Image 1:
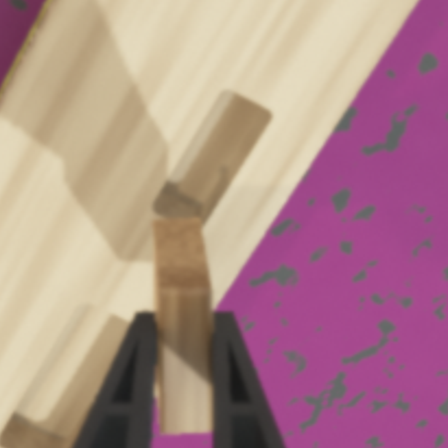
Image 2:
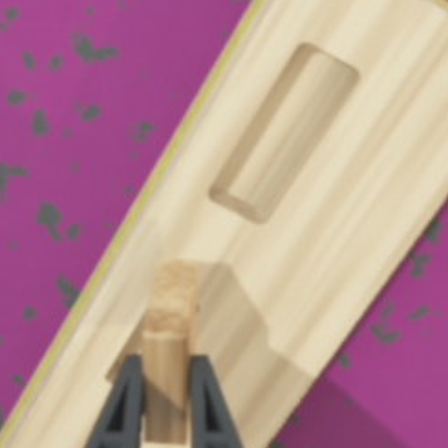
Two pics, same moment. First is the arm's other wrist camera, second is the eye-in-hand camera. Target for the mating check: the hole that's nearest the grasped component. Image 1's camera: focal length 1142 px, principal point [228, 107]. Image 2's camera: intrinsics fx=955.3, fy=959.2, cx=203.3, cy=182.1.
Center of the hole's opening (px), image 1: [211, 162]
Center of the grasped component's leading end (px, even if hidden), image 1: [176, 283]
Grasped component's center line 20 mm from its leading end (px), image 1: [184, 349]
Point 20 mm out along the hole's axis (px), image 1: [211, 220]
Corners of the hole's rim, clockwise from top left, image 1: [223, 86], [276, 113], [199, 234], [148, 210]
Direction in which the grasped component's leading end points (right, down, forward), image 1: [-0.10, -0.34, 0.94]
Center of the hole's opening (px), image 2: [151, 343]
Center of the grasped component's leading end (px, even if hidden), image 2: [177, 310]
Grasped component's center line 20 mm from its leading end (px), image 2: [167, 377]
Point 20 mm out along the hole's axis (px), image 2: [147, 401]
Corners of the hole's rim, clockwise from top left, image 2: [160, 285], [202, 306], [142, 398], [102, 379]
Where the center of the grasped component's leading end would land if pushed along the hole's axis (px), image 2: [177, 277]
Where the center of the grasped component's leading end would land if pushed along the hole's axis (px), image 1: [178, 243]
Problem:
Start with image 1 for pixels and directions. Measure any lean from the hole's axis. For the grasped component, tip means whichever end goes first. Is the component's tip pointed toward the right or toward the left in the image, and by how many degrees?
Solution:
Toward the left, 4°
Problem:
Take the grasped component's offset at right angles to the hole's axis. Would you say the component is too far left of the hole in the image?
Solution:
Yes
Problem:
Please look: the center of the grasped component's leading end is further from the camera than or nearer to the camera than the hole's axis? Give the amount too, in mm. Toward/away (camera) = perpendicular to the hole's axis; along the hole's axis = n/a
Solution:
Further, 16 mm
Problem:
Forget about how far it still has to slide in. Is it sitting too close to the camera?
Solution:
No
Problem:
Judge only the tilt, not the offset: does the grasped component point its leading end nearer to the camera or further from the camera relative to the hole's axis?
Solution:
Further
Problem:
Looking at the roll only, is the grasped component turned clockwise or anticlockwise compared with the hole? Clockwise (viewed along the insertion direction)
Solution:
Anticlockwise
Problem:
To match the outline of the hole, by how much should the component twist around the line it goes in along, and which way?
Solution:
Clockwise, 29°.
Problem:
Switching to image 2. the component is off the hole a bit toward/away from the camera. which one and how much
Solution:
toward, 16 mm
